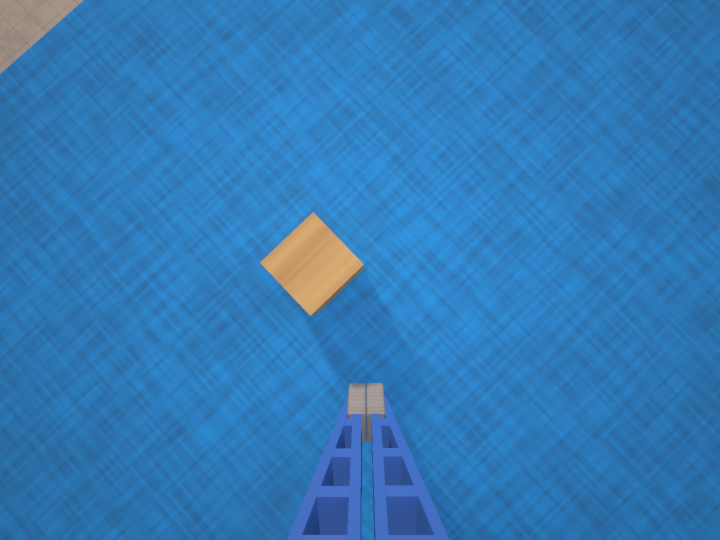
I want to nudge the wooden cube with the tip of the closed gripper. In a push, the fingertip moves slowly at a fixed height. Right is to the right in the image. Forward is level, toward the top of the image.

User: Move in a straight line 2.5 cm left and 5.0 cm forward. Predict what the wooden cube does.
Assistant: It slides, and turns clockwise by about 45° (seen from above).
